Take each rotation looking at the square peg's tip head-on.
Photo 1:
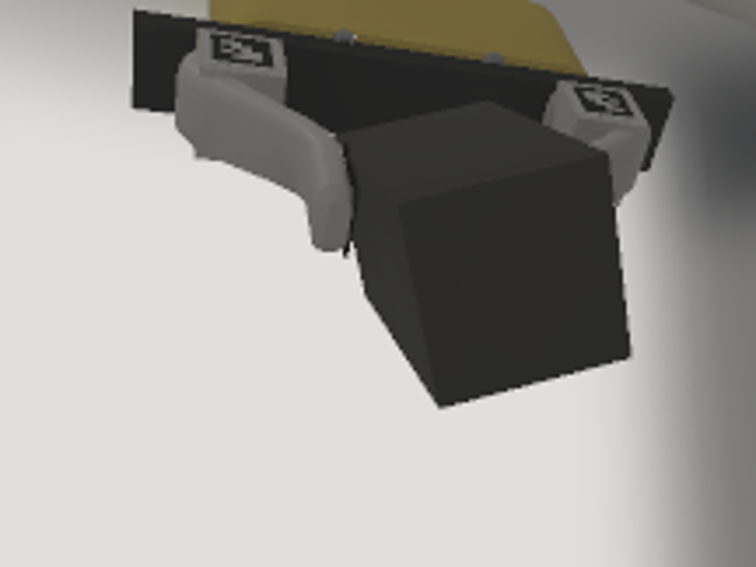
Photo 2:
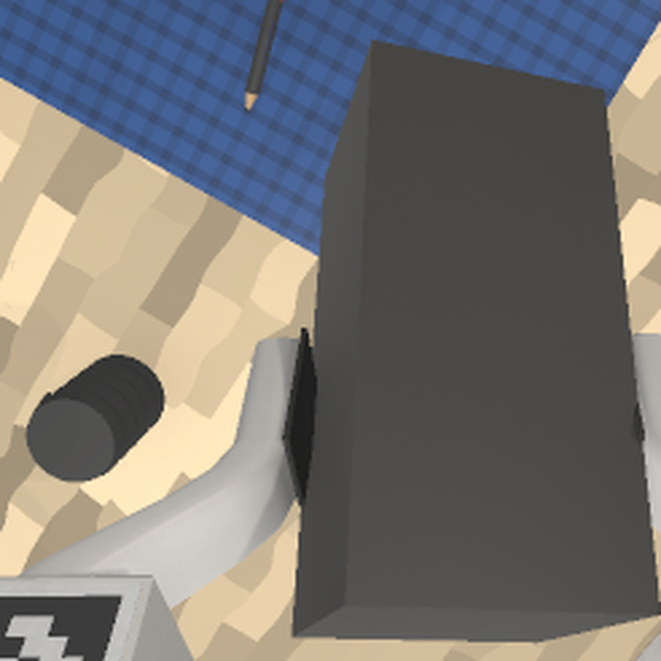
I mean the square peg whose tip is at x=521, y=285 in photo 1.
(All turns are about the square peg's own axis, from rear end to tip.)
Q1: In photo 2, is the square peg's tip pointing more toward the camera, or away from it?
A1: away

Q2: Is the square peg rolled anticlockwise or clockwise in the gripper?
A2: anticlockwise

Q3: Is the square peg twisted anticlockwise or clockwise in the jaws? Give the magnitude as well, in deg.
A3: 19° anticlockwise
